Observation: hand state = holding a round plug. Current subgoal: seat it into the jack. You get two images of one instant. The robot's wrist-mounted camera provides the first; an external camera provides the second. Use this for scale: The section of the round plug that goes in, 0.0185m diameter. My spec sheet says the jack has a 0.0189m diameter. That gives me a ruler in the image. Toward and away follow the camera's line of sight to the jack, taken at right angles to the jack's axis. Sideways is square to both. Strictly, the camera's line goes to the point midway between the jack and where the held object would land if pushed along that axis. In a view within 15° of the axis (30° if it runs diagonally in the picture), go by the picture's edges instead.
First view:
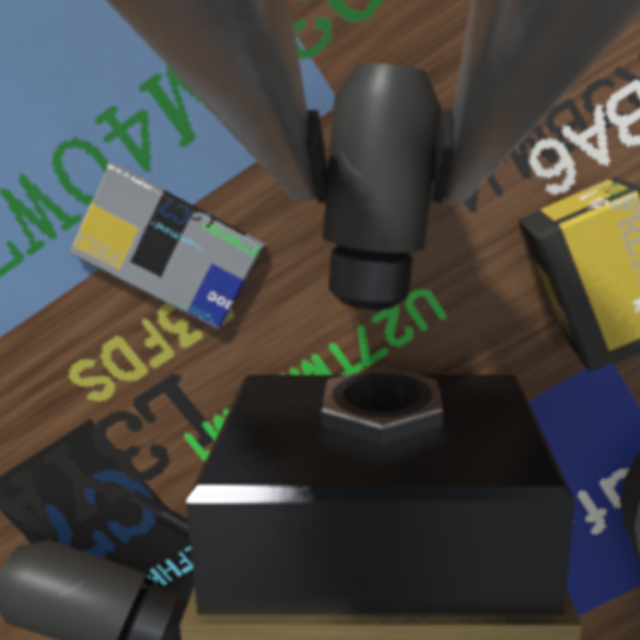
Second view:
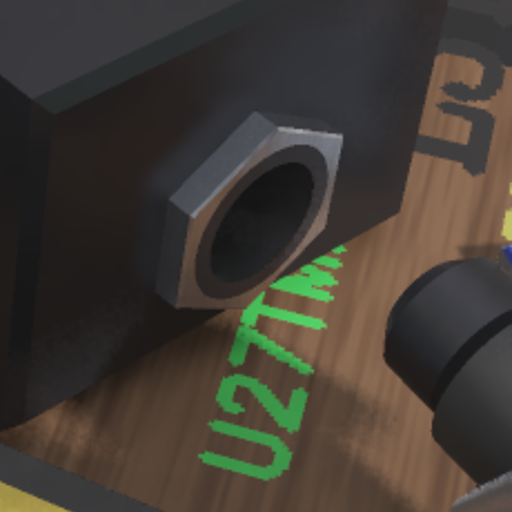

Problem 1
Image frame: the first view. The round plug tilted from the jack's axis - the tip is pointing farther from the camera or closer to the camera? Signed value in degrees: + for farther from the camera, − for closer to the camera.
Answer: -4
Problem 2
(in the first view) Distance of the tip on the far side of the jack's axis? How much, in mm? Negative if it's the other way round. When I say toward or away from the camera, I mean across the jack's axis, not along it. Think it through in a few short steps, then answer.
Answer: The first view: tip at (367, 302), jack at (382, 393)
The second view: tip at (427, 299), jack at (262, 222)
Let g be the gap along the axis, d the offset away from the first view's camera, and s the offset to the right in the first view
s ≈ -3.4 mm
In the first view it looks 20.4 mm out along the axis: 0.89 g + 0.45 d + 0.01 s = 20.4
In the second view it looks -4.8 mm across the axis (down is positive): 0.67 d + 0.74 s = -4.8
Solving: g = 24.7 mm, d = -3.4 mm
Answer: -3.4
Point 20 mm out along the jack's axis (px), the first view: (382, 315)
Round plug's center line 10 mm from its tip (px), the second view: (483, 354)
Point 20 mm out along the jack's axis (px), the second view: (376, 310)
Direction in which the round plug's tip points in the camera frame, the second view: [-0.49, -0.58, 0.65]
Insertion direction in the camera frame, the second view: [-0.58, -0.49, 0.65]
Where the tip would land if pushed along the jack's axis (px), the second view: (283, 193)
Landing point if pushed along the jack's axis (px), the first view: (367, 399)
